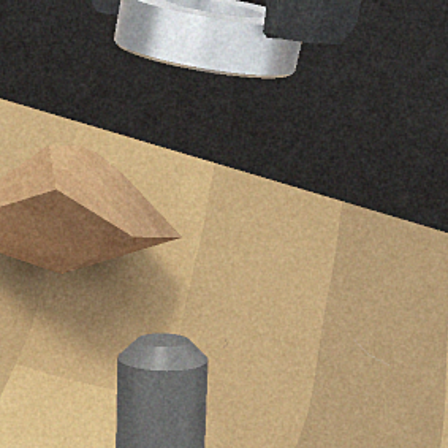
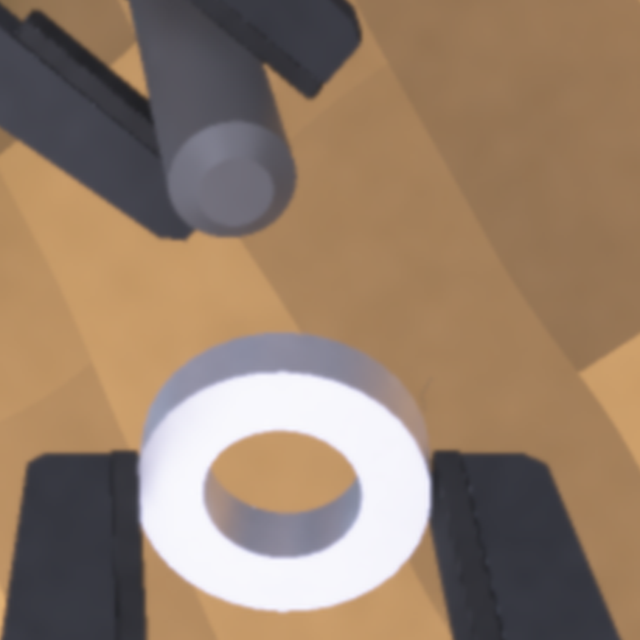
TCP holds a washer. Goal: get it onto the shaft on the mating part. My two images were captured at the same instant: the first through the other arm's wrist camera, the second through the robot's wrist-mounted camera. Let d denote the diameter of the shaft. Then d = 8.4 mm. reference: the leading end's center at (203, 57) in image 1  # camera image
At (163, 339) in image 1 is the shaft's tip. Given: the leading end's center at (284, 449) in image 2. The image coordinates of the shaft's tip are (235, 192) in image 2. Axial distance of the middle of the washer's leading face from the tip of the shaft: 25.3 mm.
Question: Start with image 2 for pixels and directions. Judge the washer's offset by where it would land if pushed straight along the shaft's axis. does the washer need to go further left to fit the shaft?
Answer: no
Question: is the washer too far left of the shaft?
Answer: yes
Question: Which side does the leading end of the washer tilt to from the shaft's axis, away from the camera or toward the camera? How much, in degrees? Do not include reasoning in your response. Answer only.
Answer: Toward, 1°
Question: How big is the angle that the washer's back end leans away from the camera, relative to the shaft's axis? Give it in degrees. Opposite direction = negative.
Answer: +1
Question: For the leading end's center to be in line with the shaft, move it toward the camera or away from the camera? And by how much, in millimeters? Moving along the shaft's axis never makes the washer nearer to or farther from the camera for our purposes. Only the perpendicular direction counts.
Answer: Toward, 3.8 mm
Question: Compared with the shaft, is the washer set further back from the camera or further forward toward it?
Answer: Further back
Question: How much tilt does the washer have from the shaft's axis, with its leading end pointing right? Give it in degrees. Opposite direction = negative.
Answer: +10
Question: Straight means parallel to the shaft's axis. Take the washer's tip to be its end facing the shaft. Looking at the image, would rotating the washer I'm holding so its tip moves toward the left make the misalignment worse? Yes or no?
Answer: No
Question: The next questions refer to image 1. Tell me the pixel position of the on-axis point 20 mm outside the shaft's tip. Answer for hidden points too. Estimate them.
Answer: (169, 120)
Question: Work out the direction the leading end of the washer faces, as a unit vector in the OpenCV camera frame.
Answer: [-0.15, 0.91, 0.38]
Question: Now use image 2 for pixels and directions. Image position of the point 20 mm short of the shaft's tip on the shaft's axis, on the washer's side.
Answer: (275, 344)
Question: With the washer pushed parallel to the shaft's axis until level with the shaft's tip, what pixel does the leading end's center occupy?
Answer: (234, 246)
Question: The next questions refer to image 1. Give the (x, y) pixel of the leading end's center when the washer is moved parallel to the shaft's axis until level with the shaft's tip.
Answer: (193, 333)
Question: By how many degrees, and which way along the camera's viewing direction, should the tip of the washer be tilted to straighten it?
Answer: 4° toward the camera
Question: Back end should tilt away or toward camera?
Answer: away
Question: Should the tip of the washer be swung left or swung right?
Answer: It should be swung right.
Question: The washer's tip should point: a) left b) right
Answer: b
